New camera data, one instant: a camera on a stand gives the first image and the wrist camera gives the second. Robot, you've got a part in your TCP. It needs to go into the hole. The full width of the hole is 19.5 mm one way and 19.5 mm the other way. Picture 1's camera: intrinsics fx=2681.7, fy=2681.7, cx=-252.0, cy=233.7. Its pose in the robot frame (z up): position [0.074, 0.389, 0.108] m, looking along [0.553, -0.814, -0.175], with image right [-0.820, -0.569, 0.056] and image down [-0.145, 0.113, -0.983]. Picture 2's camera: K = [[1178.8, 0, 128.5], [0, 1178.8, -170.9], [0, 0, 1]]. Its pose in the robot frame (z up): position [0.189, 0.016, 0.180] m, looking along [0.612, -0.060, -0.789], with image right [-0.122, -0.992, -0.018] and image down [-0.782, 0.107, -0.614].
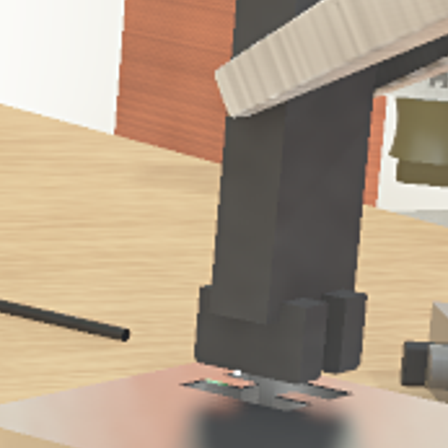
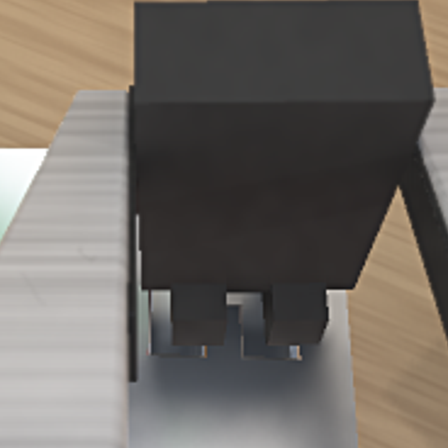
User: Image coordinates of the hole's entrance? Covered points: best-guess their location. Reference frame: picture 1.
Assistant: (266,389)
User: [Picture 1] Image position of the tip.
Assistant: (276,366)
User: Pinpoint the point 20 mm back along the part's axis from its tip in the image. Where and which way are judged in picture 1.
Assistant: (288,242)
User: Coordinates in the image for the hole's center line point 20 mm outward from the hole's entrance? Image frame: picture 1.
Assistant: (278,265)
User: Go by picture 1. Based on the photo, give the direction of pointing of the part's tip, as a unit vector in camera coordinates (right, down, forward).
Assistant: [-0.06, 0.98, 0.17]
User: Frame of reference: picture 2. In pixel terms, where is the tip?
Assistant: (240,272)
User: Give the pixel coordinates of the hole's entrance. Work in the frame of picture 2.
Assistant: (222,280)
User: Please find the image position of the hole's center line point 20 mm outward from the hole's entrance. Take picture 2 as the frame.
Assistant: (229,229)
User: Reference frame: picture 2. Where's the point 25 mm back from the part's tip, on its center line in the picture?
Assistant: (252,205)
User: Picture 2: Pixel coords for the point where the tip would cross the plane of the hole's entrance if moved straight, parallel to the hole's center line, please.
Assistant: (239,280)
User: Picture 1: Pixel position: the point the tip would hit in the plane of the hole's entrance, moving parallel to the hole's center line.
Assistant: (274,387)
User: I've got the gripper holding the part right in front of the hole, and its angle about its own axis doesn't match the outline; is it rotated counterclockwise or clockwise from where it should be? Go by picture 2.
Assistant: It's rotated 2° counterclockwise from where it should be.
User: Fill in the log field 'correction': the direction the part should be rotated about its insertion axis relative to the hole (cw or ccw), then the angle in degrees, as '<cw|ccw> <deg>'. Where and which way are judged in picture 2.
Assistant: cw 2
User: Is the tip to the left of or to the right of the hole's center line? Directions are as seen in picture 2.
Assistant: right
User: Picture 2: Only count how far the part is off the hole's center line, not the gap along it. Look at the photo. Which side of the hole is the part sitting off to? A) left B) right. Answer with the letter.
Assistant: B
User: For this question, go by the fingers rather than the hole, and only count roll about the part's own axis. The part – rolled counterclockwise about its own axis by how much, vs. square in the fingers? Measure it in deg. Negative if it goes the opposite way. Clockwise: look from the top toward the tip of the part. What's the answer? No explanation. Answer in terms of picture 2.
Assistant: 0
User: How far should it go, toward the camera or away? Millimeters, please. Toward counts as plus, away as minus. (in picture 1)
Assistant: +1.9 mm
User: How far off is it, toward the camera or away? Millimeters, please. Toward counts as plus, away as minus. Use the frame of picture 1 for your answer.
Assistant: -1.9 mm
